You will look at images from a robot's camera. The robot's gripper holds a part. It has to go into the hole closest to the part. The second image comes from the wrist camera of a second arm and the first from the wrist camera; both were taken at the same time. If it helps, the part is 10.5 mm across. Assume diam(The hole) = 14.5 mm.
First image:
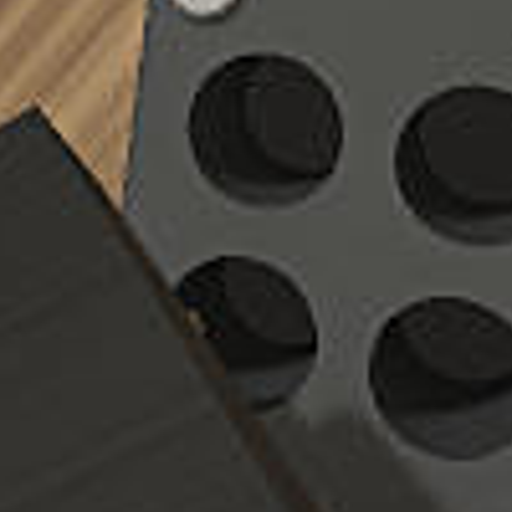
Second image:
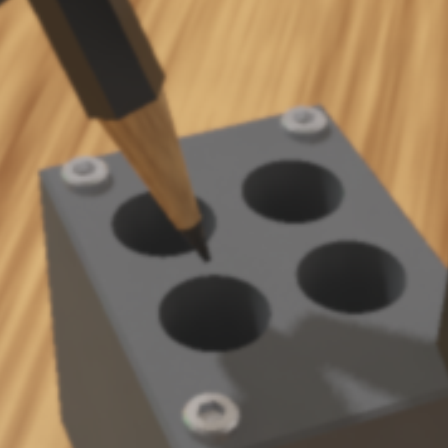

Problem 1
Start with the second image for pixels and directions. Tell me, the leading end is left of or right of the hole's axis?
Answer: Left
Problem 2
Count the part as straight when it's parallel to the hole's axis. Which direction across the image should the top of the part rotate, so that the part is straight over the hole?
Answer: Right
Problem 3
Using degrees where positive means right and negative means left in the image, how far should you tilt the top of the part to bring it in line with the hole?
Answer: 22°
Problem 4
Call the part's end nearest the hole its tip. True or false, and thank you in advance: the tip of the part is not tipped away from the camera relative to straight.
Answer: True
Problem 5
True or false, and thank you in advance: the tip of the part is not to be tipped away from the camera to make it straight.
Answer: False
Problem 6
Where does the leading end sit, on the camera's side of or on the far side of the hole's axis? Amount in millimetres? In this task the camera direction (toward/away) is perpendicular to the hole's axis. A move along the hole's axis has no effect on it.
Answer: Far side, 0.5 mm
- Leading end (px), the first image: [217, 342]
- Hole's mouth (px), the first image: [238, 334]
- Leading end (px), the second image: [207, 260]
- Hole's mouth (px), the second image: [214, 312]
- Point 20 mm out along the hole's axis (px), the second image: [214, 190]
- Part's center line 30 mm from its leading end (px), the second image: [108, 59]
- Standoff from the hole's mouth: 8.5 mm
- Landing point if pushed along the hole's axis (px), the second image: [207, 310]
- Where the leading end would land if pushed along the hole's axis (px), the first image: [232, 325]
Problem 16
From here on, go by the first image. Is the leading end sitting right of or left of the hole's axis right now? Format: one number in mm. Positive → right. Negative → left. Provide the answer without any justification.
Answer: -0.5
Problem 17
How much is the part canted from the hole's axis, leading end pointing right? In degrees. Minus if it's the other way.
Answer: 16
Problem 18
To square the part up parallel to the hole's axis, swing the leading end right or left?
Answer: Left
